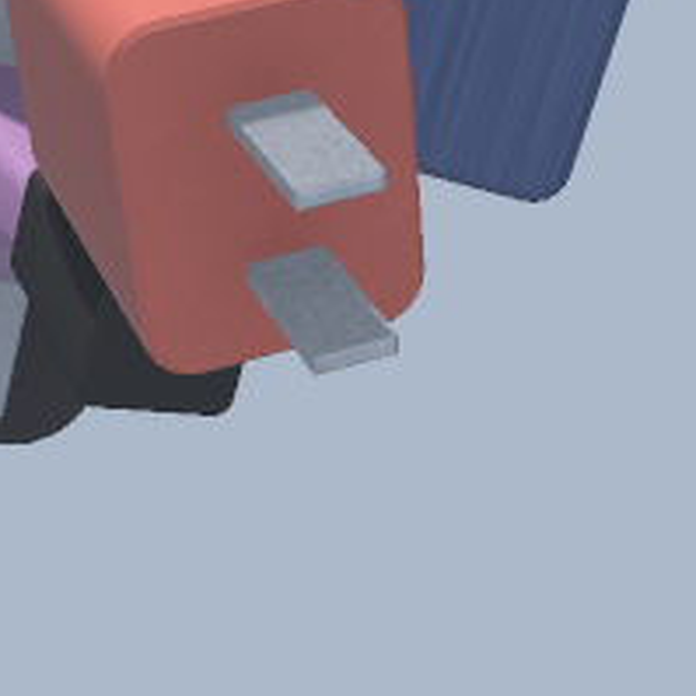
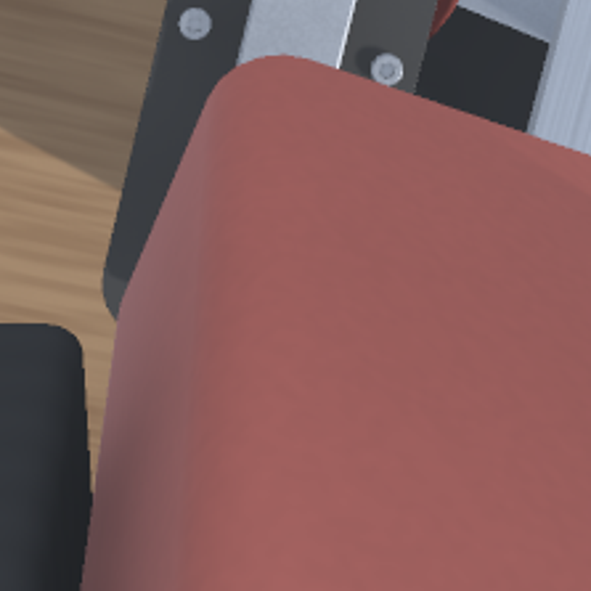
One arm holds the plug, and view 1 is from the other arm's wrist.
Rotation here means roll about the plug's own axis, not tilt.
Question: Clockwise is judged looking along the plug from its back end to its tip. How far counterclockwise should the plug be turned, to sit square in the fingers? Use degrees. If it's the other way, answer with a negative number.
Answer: 21

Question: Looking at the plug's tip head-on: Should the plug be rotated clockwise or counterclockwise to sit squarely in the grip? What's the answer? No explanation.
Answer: clockwise

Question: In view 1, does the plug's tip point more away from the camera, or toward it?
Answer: toward
